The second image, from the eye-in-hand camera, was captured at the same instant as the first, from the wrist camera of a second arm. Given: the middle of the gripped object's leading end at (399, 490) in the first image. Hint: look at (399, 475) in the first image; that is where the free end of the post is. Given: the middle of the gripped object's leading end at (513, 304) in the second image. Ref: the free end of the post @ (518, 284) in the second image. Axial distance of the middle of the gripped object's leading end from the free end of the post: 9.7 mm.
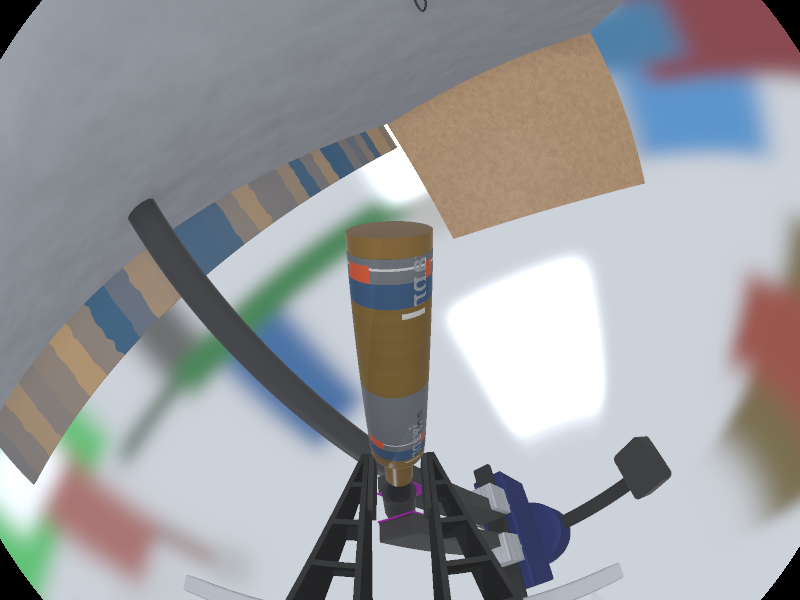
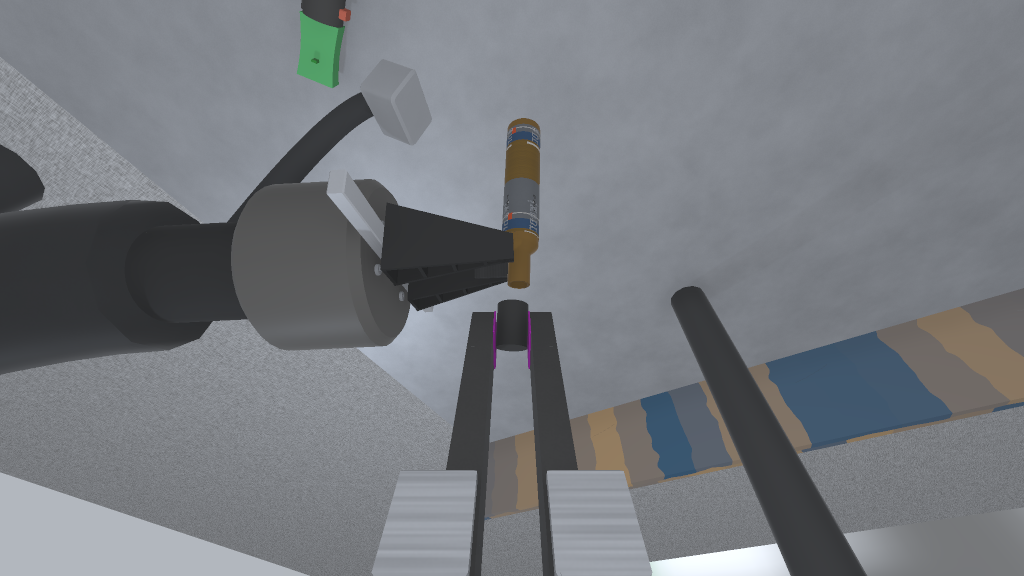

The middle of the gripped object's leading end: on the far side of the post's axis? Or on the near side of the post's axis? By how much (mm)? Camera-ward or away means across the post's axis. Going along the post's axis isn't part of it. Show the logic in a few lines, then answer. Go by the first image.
The first image: leading end at (399, 490), post at (399, 475)
The second image: leading end at (513, 304), post at (518, 284)
Let g be the gap along the axis, d the offset away from the first image's camera, and s the offset to the right in the first image
s ≈ -0.4 mm
In the first image it looks 6.8 mm out along the axis: 0.5 g - 0.87 d = 6.8
In the second image it looks 9.2 mm out along the axis: 0.93 g - 0.37 s = 9.2
Solving: g = 9.7 mm, d = -2.2 mm
Final answer: 2.2 mm to the near side
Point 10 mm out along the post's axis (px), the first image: (399, 486)
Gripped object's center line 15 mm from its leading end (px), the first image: (399, 504)
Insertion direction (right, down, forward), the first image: [-0.02, -0.90, -0.43]
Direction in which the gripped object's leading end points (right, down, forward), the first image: [-0.02, -0.90, -0.43]
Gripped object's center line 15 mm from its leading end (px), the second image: (511, 335)
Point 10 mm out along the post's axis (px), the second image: (517, 304)
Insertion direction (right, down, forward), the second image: [0.04, -0.93, 0.36]
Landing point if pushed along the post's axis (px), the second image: (513, 285)
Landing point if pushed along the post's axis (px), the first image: (398, 480)
